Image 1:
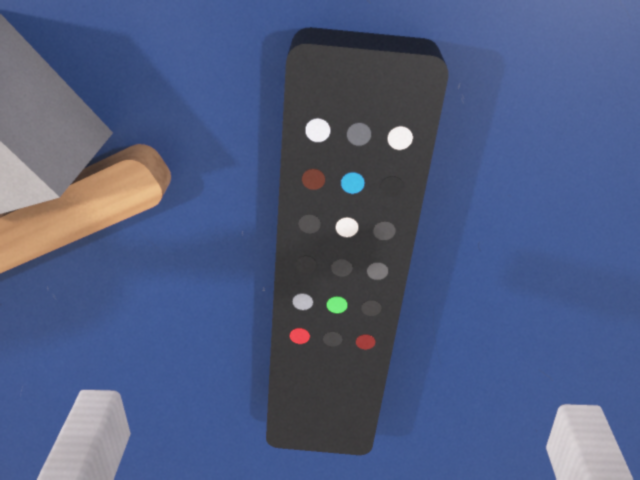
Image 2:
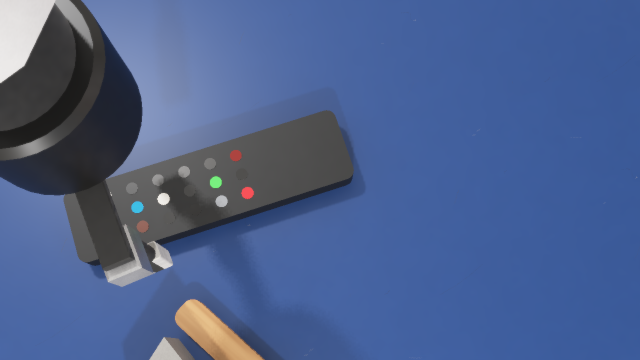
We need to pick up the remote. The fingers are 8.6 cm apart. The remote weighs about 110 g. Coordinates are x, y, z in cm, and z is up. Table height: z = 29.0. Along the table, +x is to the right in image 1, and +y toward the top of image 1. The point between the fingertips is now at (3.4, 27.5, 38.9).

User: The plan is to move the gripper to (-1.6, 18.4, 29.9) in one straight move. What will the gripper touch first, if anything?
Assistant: The remote
